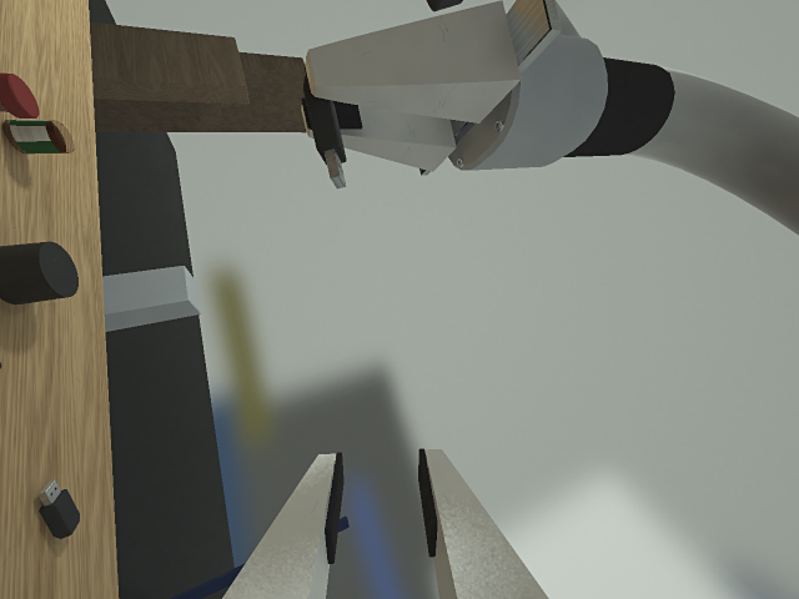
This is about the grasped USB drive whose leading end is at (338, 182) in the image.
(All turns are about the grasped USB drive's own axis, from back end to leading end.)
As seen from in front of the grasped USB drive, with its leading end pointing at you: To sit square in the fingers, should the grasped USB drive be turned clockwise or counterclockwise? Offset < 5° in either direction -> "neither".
Clockwise
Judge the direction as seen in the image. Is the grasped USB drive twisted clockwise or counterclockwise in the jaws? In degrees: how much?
Counterclockwise, 23.7°
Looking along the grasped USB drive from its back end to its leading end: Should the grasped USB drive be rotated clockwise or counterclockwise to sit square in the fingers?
Counterclockwise
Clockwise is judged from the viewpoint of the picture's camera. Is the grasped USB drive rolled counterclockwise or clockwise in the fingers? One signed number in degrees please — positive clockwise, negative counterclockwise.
-23.7
